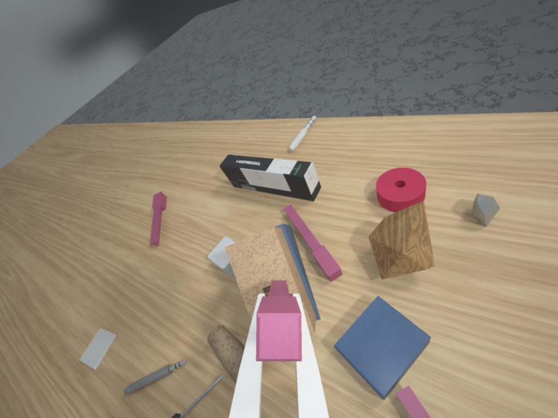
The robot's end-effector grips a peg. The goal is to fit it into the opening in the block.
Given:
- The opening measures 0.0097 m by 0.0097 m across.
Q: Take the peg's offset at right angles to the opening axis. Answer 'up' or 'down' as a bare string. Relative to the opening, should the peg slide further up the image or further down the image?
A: down
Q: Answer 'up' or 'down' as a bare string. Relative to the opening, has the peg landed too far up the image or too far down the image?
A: up
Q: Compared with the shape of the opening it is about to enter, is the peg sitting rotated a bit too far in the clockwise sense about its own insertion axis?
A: Yes
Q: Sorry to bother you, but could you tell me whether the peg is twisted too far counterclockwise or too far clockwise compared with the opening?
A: Clockwise
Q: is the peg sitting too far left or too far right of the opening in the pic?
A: too far right
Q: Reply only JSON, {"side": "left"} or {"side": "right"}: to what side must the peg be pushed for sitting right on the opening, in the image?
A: {"side": "left"}
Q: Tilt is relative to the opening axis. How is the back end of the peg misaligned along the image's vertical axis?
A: Tilted up
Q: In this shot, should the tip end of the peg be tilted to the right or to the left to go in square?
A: It should be tilted to the right.
